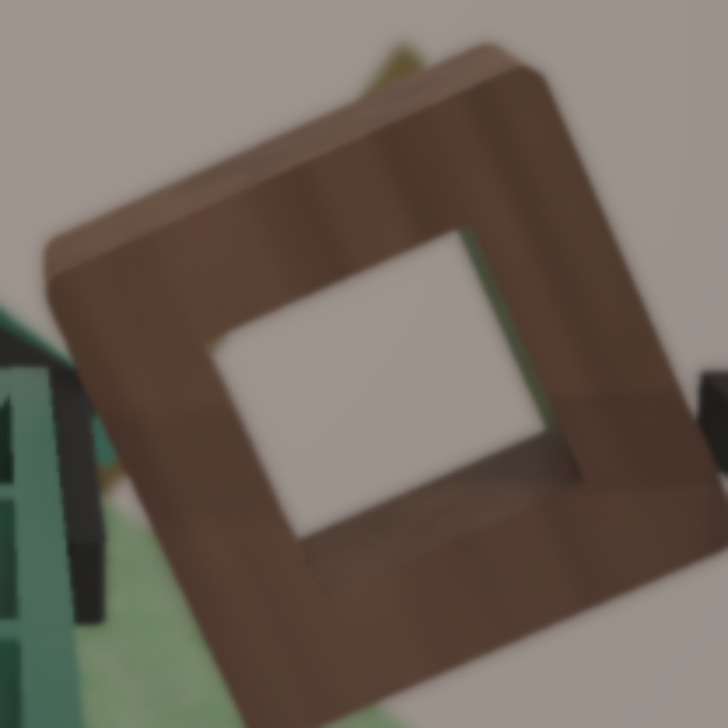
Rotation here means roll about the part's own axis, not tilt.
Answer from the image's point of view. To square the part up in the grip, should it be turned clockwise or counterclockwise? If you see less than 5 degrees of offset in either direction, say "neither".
clockwise
